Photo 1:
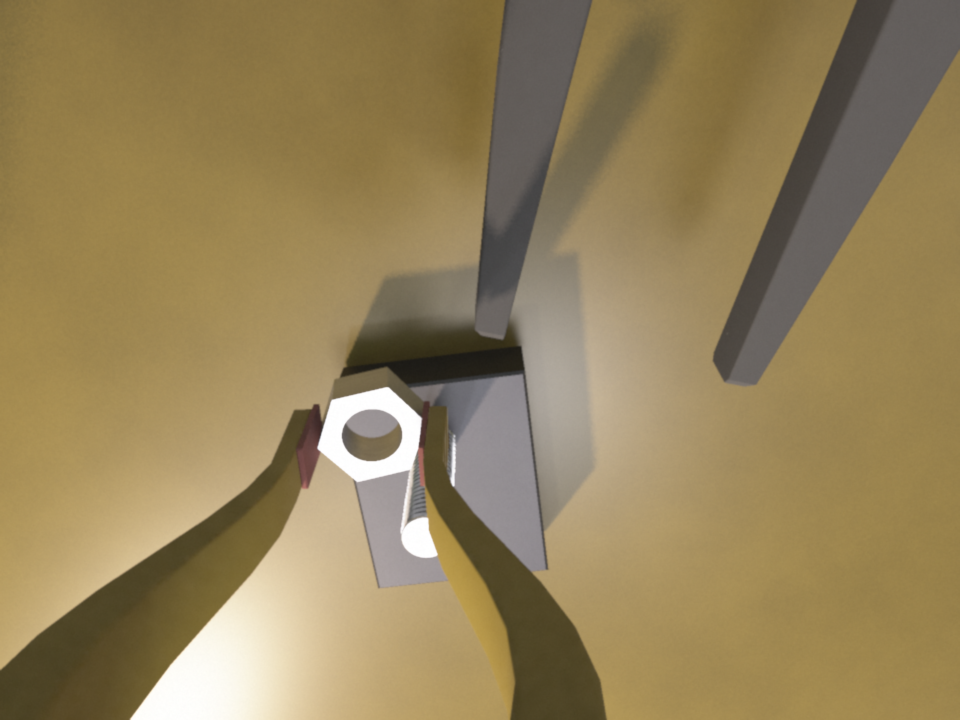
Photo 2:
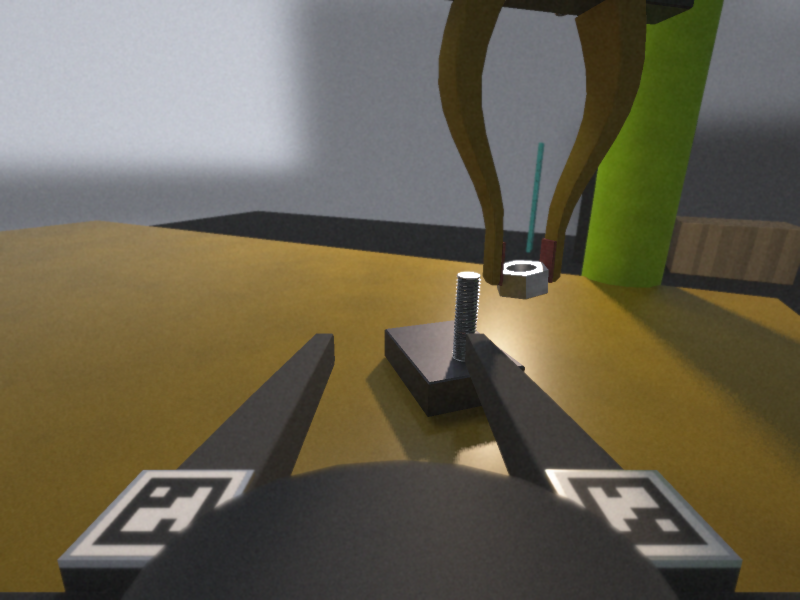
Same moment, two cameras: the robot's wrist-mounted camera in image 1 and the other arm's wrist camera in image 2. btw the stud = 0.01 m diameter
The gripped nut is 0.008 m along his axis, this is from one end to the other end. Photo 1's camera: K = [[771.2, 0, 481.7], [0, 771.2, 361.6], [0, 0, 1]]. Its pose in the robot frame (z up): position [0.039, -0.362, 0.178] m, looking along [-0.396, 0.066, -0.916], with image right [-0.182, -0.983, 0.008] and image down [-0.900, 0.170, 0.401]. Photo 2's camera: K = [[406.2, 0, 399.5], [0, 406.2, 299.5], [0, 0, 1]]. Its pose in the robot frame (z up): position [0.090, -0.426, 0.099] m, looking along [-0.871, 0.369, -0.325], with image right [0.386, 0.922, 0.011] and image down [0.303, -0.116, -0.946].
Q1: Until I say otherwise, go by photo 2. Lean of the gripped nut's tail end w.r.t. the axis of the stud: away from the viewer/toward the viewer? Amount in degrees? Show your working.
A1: If it were straight, the gripped nut would be seen about 73° from end-on
It's seen about 70° from end-on
Its tail end leans 73 - 70 = 3° toward the viewer, so its leading end points away from the viewer
Answer: toward, 3°
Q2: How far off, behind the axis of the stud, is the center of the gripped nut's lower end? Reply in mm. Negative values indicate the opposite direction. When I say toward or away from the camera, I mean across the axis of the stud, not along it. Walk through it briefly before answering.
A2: Photo 2: leading end at (521, 290), stud at (468, 274)
Photo 1: leading end at (372, 412), stud at (425, 538)
Let g be the gap along the axis, d the offset away from photo 2's camera, and s the offset to the right in photo 2
s ≈ 20.0 mm
In photo 2 it looks -4.6 mm out along the axis: 0.97 g + 0.26 d - 0.02 s = -4.6
In photo 1 it looks -20.9 mm out along the axis: 0.6 g + 0.76 d - 0.27 s = -20.9
Solving: g = 1.4 mm, d = -21.5 mm
Answer: -21.5
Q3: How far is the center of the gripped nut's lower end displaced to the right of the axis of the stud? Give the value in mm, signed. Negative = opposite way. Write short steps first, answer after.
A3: Leading end at (521, 290), stud at (468, 274)
Gap along the axis ≈ 1.4 mm
Pushed straight on, it lands at (521, 294)
Its miss has a component of 53.4 px to the right
Scale that way ≈ 2.67 px/mm
Offset = 53.4 / 2.67 = 20.0 mm
Answer: +20.0
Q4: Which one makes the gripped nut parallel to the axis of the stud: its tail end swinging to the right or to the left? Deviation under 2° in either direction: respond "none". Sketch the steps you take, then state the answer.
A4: Leading end at (521, 290)
10 mm back along its center line: (521, 263)
If it were straight, that would be at (524, 263)
The difference has a component of 3.4 px to the left
At about 3.02 px/mm, that's 3.4 / 3.02 = 1.1 mm
Its tail end leans asin(1.1 / 10) = 6° that way, so its leading end points to the right
Answer: right
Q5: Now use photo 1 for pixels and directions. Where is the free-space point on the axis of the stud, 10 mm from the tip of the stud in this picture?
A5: (422, 571)
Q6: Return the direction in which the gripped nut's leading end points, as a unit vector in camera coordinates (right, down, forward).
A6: [-0.13, -0.41, 0.90]
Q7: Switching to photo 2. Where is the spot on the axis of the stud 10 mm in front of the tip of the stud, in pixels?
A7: (470, 251)
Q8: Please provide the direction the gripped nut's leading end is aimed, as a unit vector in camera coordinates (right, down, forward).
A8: [0.11, 0.94, 0.34]
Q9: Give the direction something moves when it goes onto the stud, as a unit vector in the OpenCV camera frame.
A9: [-0.01, 0.95, 0.32]
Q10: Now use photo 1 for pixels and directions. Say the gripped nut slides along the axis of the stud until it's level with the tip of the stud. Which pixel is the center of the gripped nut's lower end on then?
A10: (373, 408)
